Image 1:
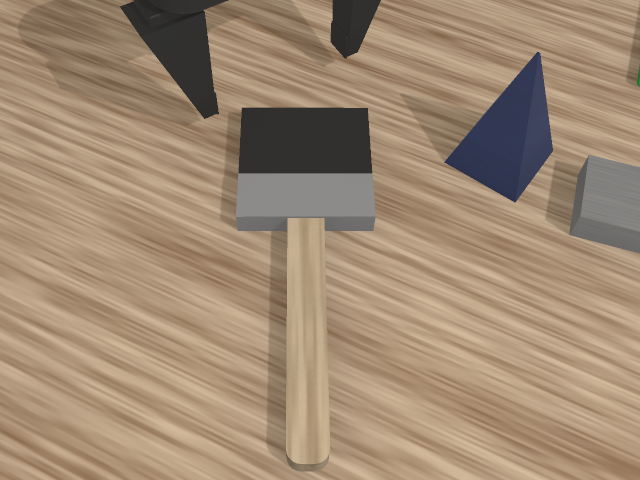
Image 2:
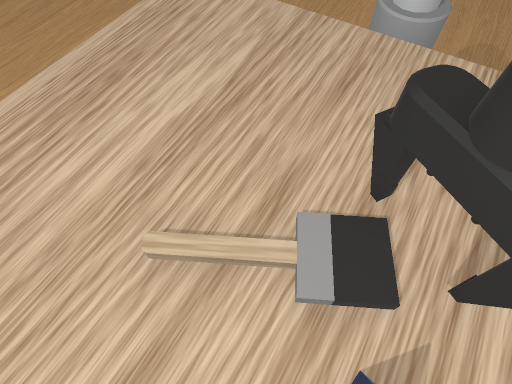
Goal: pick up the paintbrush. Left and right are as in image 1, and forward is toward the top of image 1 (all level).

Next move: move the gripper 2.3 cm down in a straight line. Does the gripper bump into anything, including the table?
Yes
